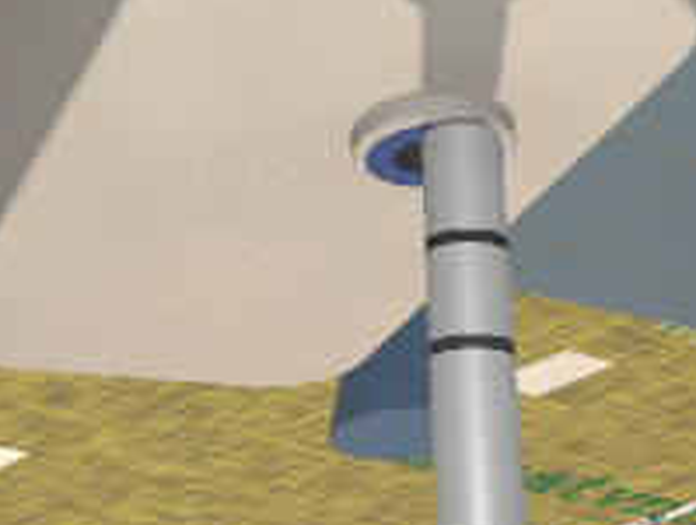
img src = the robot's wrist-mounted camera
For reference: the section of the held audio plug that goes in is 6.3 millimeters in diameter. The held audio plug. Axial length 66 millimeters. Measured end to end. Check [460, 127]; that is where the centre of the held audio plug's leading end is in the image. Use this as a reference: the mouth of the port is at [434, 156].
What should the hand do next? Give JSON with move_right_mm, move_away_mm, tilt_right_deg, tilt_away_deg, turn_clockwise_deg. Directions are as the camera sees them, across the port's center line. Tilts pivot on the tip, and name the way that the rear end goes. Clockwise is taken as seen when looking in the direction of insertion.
{"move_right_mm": -2.4, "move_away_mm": 5.6, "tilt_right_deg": 4, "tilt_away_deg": -5, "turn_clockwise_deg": 0}

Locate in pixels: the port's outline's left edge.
[393, 160]

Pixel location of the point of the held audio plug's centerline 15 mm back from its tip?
[470, 324]

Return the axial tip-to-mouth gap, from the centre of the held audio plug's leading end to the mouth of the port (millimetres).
0.4 mm

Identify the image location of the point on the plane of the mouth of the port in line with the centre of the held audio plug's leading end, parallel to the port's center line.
[460, 122]

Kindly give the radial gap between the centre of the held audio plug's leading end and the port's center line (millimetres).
6.1 mm
